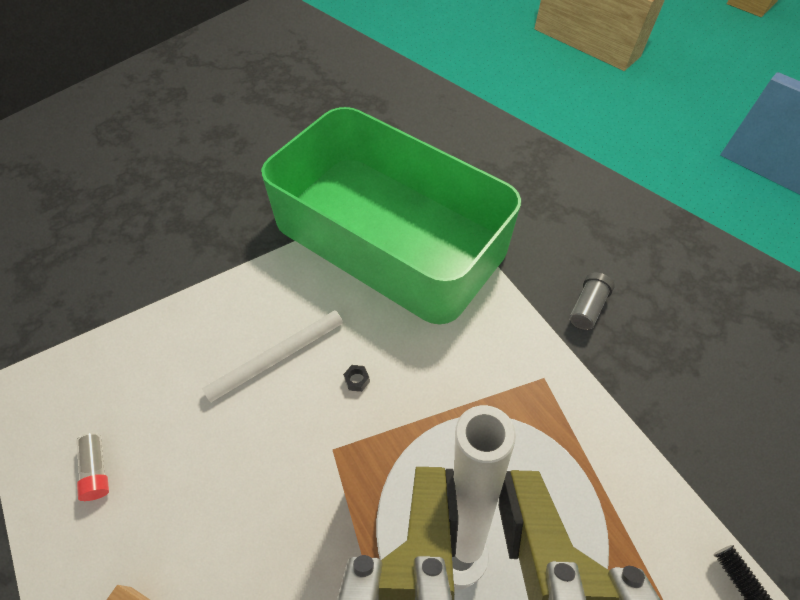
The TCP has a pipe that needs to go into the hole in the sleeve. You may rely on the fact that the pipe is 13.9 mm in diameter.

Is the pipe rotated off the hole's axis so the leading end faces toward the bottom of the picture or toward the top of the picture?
Down
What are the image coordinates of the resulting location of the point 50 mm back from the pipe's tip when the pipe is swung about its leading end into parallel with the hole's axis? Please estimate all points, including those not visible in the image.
(483, 524)
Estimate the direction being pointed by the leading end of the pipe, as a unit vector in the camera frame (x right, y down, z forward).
[0.06, 0.58, 0.81]
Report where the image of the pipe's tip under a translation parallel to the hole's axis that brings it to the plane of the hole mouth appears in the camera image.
(460, 553)
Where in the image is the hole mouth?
(460, 553)
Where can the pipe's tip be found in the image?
(467, 545)
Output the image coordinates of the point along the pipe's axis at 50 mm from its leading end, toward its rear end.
(472, 516)
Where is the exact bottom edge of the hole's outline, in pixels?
(461, 570)
